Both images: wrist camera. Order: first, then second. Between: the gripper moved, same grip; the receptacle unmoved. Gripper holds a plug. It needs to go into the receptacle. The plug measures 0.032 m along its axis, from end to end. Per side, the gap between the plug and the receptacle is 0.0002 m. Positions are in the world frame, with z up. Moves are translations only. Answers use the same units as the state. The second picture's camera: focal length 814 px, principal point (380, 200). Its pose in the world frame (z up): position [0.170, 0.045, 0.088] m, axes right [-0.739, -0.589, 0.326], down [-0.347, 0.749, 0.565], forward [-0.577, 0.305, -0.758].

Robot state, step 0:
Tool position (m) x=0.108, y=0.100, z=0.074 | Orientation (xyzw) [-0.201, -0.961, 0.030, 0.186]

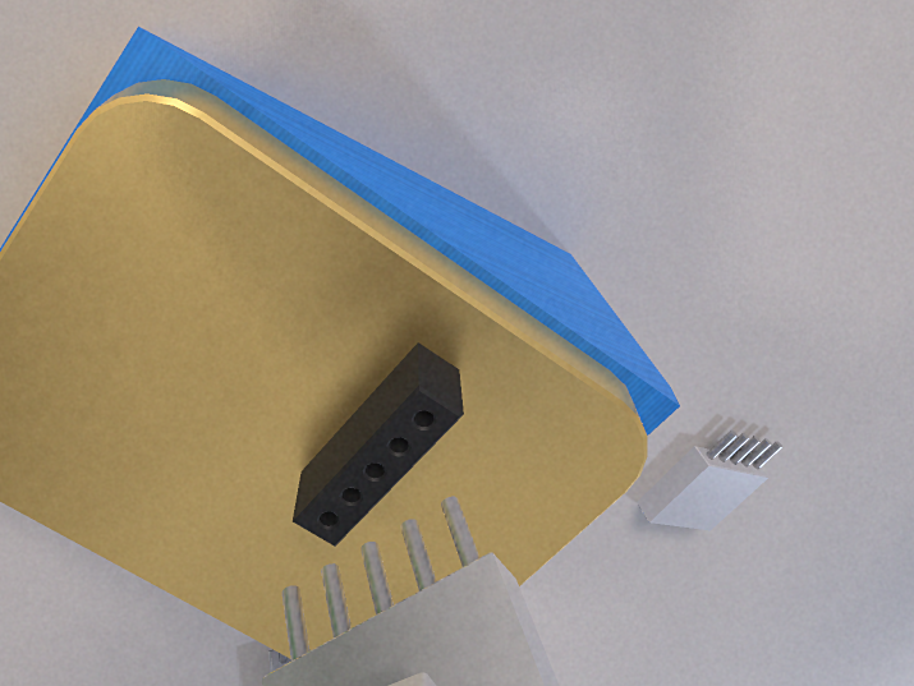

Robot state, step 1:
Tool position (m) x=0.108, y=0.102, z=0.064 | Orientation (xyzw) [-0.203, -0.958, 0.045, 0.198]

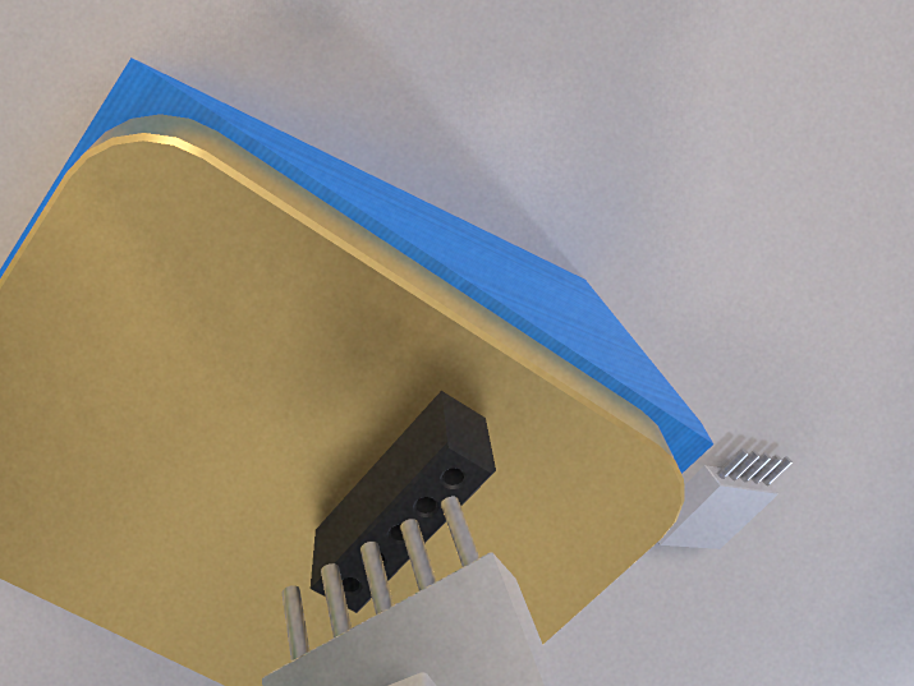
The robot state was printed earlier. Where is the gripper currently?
x=0.108, y=0.102, z=0.064
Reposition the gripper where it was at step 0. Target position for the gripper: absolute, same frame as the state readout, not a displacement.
x=0.108, y=0.100, z=0.074
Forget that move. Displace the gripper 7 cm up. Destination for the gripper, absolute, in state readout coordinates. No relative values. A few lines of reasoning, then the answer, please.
Now at x=0.108, y=0.102, z=0.064
Move by x=0.000, y=0.000, z=0.070
x: 0.108 + 0.000 = 0.108
y: 0.102 + 0.000 = 0.102
z: 0.064 + 0.070 = 0.134
Answer: x=0.108, y=0.102, z=0.134
